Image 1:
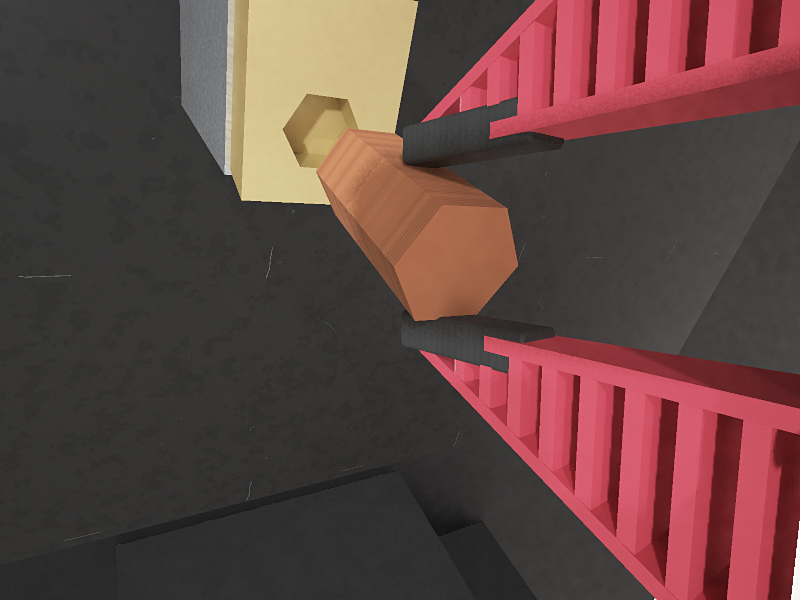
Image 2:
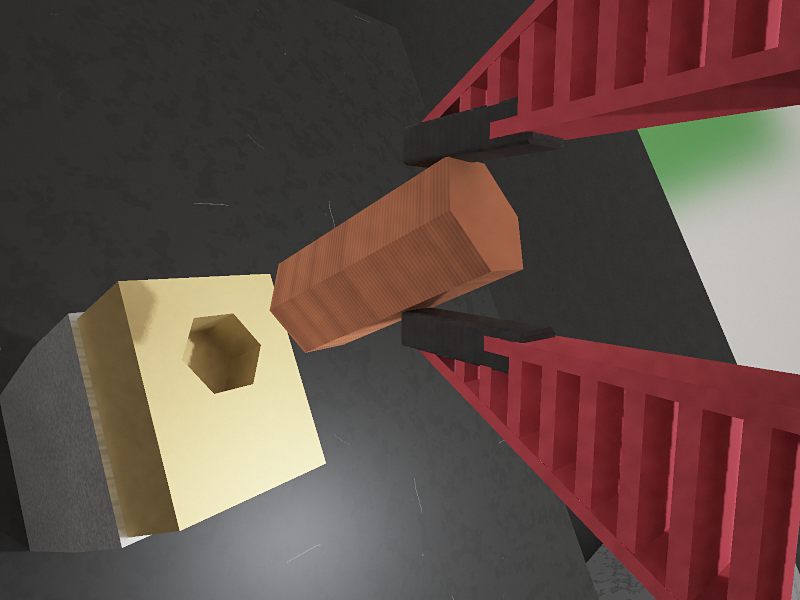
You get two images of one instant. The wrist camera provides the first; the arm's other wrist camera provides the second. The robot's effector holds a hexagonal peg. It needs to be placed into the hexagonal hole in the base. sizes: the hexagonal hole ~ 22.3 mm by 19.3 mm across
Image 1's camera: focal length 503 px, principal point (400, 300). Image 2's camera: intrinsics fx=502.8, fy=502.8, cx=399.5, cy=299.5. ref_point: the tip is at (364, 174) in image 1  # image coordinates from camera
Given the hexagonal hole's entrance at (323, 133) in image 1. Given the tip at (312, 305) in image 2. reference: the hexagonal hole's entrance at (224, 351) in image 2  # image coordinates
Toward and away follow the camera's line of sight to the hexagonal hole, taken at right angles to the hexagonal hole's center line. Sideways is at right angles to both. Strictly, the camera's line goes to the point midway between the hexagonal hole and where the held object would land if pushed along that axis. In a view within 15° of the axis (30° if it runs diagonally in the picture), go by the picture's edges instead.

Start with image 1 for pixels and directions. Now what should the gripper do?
It's lined up and straight, so push it straight in.
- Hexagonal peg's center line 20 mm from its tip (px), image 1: (399, 207)
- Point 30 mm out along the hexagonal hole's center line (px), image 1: (357, 167)
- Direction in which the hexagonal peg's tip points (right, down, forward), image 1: [-0.38, -0.51, 0.77]
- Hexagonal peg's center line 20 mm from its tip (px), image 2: (379, 270)
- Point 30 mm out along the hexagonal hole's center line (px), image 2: (296, 313)
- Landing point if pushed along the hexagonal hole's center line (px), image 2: (224, 351)
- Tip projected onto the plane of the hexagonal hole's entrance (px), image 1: (323, 133)
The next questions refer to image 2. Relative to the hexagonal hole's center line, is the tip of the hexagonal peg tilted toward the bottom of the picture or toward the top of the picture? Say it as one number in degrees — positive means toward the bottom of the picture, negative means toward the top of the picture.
0
